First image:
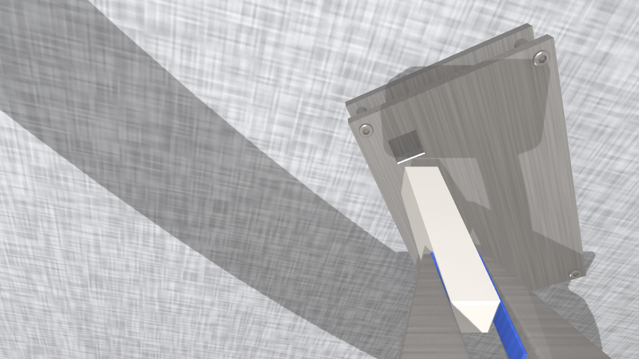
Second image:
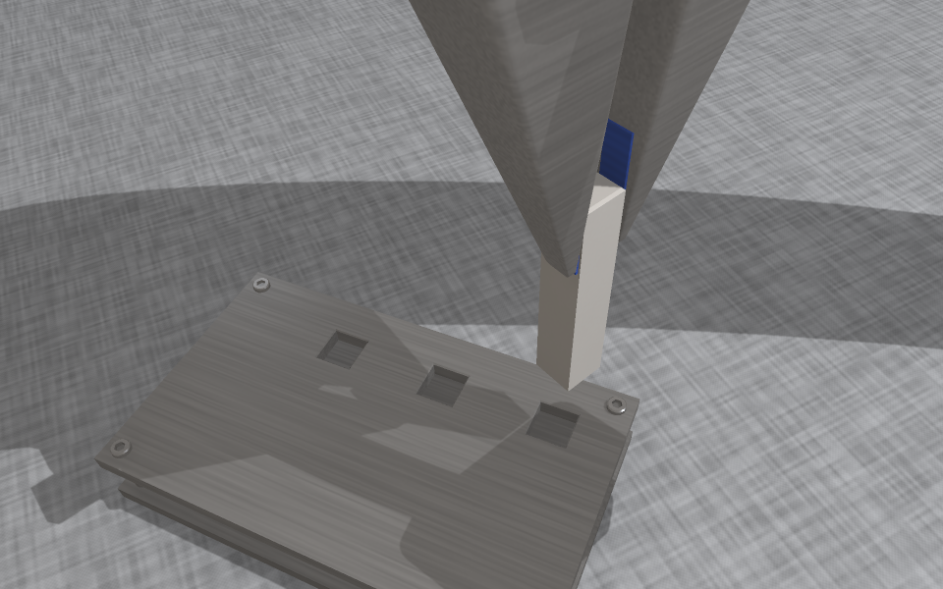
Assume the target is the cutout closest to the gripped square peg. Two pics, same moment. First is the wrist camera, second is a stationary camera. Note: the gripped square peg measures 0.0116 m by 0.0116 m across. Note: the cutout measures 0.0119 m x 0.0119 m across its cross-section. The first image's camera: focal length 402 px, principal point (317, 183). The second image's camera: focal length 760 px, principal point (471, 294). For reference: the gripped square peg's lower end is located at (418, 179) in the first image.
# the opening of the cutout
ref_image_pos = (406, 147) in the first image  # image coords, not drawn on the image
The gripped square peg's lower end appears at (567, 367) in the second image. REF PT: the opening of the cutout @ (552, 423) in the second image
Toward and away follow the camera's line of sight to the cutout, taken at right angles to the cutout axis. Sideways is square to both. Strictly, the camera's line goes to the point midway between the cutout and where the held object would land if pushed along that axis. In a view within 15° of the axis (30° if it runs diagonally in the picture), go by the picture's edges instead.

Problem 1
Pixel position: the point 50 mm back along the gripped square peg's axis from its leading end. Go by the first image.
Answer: (458, 285)
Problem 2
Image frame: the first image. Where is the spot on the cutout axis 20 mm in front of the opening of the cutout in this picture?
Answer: (416, 172)
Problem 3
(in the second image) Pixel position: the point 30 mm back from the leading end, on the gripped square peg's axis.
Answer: (575, 289)
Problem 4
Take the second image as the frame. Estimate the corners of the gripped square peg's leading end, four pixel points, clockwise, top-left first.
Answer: (539, 365), (567, 345), (596, 368), (567, 390)
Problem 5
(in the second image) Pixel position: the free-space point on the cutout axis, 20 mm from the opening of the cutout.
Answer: (555, 383)
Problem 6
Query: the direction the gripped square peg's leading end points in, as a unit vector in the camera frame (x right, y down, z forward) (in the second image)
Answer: [0.04, 0.67, 0.74]
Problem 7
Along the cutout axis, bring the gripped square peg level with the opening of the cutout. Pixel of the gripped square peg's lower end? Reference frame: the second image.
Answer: (562, 427)
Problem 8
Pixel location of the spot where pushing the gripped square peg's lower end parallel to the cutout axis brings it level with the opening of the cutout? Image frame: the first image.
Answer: (404, 141)
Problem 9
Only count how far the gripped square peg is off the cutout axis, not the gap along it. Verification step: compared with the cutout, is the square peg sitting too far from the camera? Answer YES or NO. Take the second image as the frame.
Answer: NO
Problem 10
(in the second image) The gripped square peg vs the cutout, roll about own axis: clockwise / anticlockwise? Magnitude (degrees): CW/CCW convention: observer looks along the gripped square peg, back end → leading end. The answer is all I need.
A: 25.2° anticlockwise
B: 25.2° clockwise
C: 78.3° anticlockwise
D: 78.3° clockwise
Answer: B
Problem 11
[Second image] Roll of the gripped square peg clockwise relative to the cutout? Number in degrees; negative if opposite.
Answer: 25.2
